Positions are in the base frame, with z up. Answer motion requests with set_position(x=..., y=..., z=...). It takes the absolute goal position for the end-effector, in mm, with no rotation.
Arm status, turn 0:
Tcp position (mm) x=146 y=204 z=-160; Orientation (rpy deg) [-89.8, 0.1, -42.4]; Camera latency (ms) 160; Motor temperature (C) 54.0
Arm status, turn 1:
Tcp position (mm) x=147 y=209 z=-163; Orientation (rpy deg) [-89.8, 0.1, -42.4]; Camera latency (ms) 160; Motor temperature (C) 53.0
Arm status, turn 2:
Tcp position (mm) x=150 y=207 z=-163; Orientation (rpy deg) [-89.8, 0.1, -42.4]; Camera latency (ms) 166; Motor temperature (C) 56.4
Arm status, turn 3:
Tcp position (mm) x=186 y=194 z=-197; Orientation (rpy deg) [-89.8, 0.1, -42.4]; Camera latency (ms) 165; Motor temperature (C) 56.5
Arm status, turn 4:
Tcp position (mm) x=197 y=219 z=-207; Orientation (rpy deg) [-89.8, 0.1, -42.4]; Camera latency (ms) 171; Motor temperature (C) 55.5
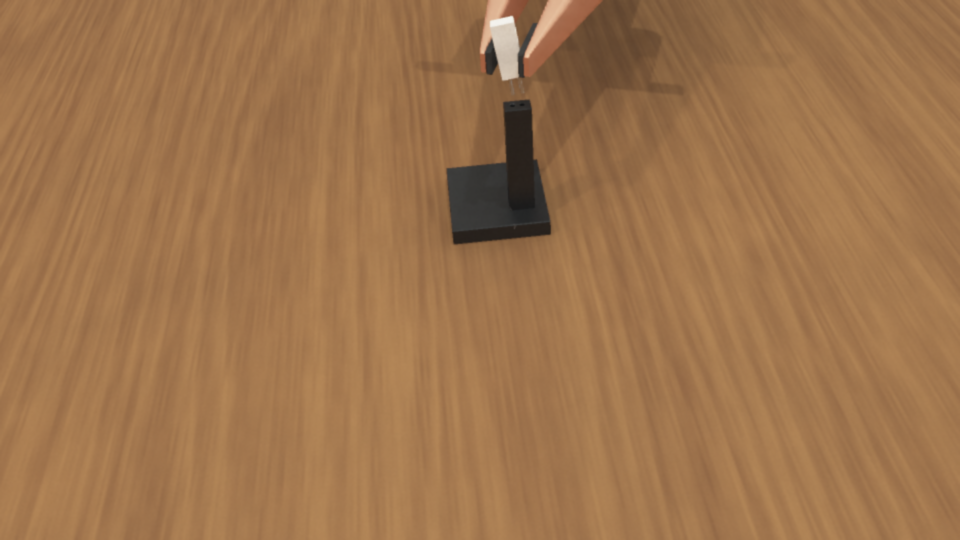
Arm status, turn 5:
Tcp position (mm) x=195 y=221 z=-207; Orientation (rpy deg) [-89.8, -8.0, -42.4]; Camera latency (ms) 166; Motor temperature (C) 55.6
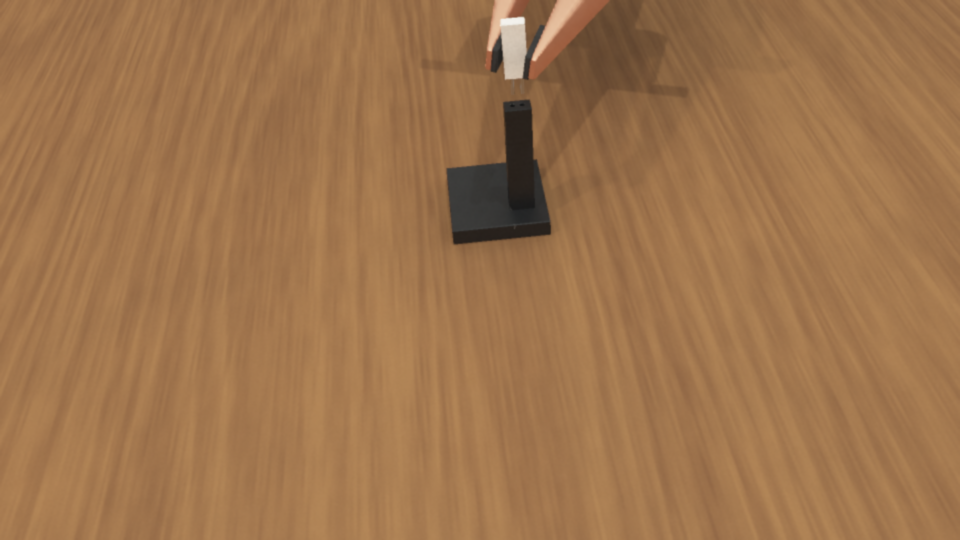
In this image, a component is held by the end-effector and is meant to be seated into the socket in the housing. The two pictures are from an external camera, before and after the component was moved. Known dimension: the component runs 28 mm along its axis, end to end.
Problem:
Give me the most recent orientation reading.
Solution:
[-89.8, -8.0, -42.4]
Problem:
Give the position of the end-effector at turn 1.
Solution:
x=147 y=209 z=-163
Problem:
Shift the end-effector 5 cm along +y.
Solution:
set_position(x=195, y=271, z=-207)
